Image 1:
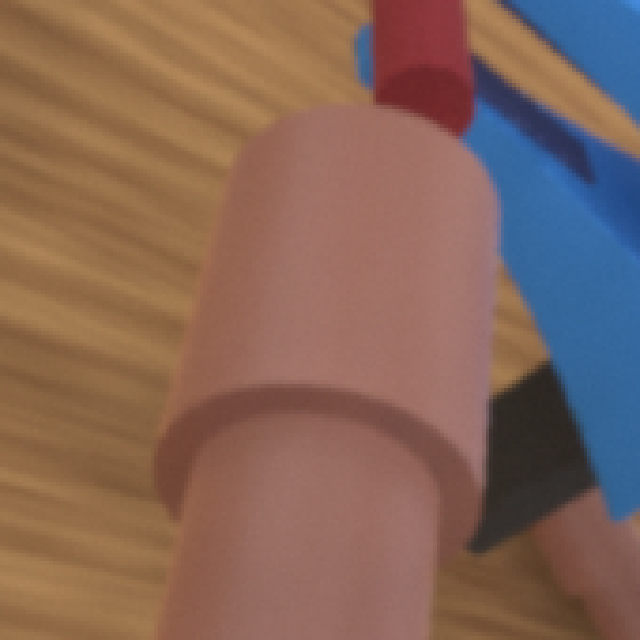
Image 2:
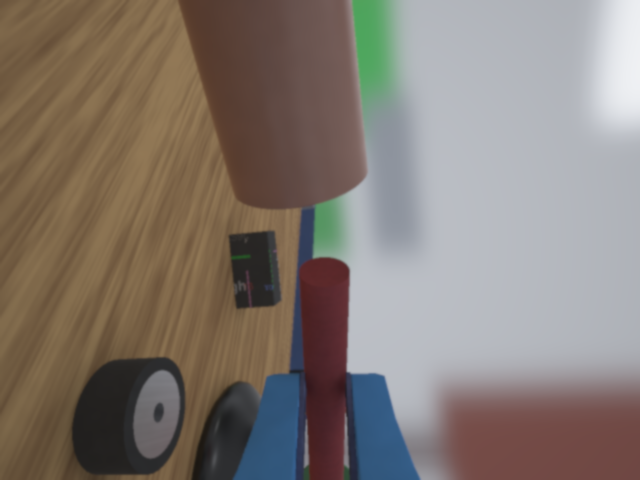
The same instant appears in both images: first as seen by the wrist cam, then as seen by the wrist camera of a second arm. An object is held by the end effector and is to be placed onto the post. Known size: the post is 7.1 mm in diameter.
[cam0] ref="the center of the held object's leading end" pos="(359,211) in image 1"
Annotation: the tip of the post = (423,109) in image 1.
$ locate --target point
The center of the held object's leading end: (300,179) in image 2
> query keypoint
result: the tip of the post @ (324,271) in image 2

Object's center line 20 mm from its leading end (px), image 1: (320,457)
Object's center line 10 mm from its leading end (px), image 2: (285,100)
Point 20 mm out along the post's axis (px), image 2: (323,125)
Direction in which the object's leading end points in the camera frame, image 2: [0.15, 0.85, 0.50]
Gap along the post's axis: 12 mm
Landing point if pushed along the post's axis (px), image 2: (304,258)
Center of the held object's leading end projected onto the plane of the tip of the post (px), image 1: (359,107)
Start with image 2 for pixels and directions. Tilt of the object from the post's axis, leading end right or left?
Right
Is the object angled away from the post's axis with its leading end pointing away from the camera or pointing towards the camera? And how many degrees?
1° towards
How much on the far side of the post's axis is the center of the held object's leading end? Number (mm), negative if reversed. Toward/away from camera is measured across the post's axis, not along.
3
